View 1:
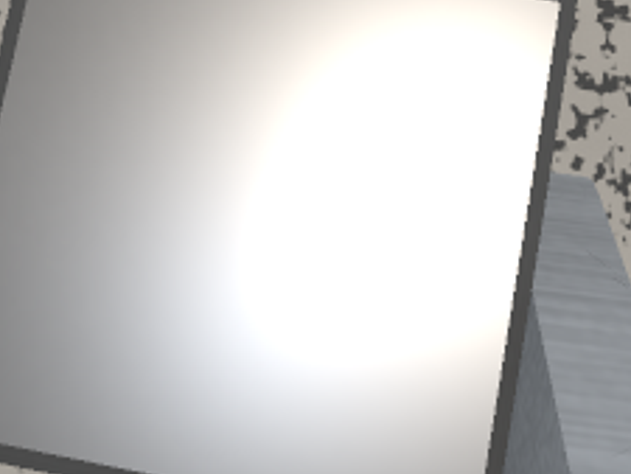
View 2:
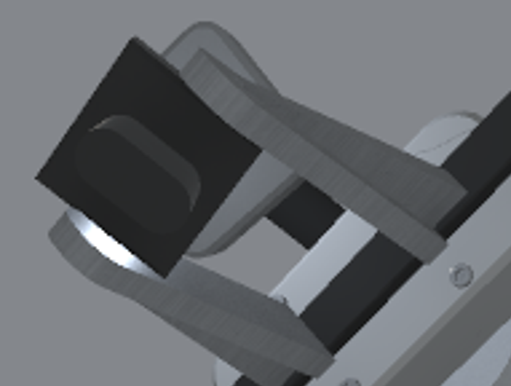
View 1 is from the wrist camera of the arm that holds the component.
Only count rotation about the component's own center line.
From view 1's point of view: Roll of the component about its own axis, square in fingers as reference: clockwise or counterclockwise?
Clockwise
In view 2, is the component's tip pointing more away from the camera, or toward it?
Toward
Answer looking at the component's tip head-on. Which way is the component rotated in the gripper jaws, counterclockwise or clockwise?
Counterclockwise
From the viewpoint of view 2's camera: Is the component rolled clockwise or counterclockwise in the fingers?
Counterclockwise
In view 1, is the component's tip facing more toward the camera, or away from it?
Away
